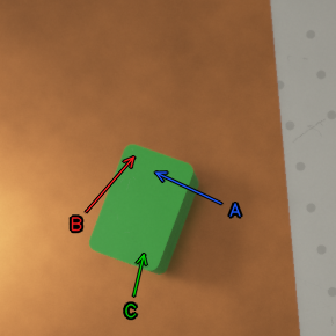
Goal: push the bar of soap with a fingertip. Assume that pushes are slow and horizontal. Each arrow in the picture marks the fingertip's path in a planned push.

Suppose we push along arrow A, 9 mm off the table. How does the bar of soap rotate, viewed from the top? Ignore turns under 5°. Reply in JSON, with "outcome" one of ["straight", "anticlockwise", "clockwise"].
{"outcome": "anticlockwise"}
